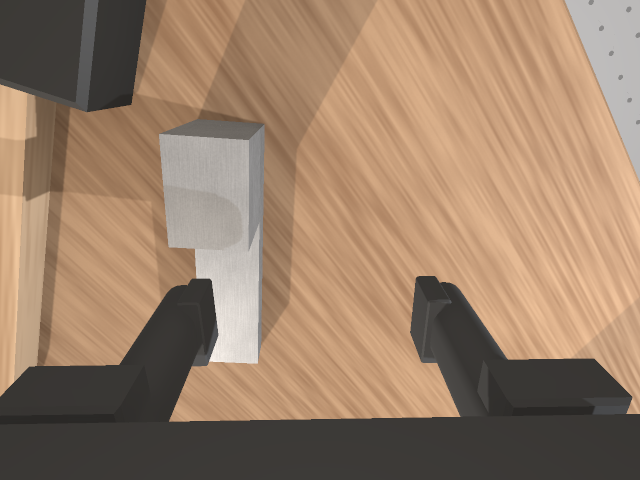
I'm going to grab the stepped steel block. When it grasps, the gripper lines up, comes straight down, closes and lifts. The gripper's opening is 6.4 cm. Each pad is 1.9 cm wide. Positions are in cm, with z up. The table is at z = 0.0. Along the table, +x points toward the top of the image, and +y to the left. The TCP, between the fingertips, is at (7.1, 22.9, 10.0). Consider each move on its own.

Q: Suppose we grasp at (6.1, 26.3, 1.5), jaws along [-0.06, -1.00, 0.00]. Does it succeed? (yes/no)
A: yes

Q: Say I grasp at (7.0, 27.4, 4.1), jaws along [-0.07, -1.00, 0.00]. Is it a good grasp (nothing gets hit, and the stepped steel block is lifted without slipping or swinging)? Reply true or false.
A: true

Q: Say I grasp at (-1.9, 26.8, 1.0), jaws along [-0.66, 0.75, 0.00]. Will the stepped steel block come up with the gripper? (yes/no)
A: no

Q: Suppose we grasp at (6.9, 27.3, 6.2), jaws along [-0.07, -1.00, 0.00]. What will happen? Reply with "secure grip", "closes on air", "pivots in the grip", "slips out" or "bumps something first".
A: closes on air

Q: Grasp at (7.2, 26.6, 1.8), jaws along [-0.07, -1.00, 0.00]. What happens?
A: It's held firmly, and lifts cleanly.

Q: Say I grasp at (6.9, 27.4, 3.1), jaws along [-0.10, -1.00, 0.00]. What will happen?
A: It's held firmly, and lifts cleanly.

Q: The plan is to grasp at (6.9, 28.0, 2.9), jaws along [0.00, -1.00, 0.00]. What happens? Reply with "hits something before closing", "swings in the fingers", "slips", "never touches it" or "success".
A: success

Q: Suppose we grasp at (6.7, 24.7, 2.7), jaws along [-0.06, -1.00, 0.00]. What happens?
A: A finger hits the stepped steel block on the way in.

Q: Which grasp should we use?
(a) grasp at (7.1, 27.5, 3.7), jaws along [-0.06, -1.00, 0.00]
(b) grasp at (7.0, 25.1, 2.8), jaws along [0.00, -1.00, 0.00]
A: (a)
